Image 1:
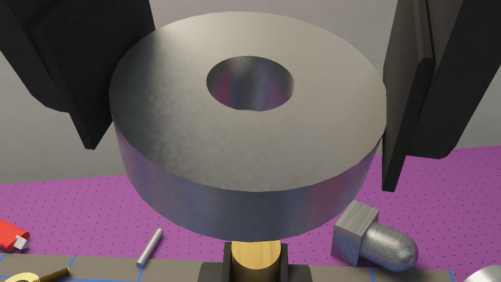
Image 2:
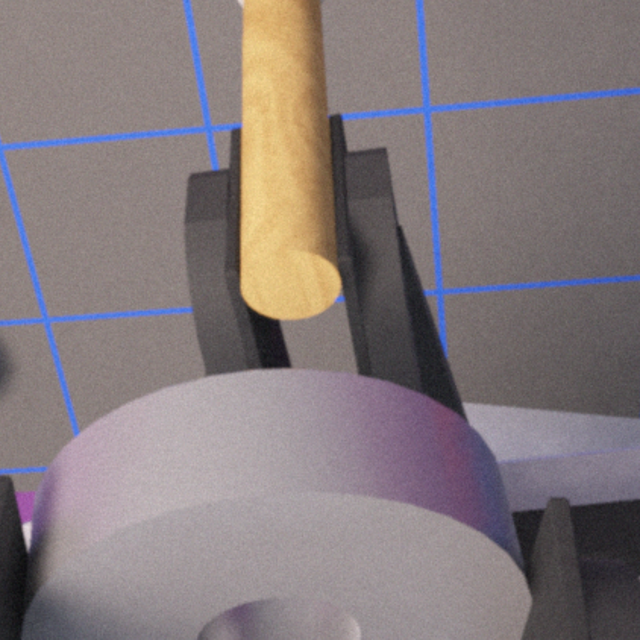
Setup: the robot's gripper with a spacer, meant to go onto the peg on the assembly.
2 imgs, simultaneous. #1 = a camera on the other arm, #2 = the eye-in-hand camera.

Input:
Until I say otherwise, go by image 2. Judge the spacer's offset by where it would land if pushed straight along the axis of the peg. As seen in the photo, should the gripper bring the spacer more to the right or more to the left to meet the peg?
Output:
It should bring it more to the right.
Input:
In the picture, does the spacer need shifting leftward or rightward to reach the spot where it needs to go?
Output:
It needs shifting rightward.
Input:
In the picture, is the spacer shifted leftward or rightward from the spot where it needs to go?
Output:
It's shifted leftward.
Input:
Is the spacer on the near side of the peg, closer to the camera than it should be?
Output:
Yes
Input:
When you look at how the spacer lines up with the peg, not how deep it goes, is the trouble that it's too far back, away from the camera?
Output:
No
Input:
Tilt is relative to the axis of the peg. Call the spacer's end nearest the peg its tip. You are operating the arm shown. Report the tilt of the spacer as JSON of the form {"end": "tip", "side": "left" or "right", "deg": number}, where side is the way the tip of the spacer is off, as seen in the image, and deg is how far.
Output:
{"end": "tip", "side": "left", "deg": 3}
